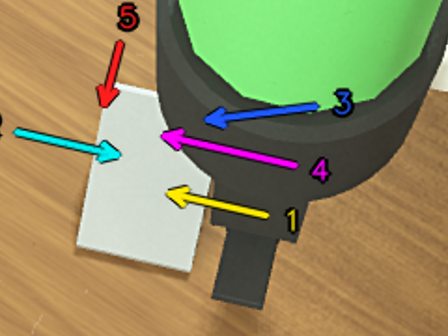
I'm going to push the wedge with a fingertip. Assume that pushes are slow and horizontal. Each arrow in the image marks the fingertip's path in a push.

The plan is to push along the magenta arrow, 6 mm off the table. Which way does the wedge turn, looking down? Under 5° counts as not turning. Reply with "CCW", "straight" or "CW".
CCW
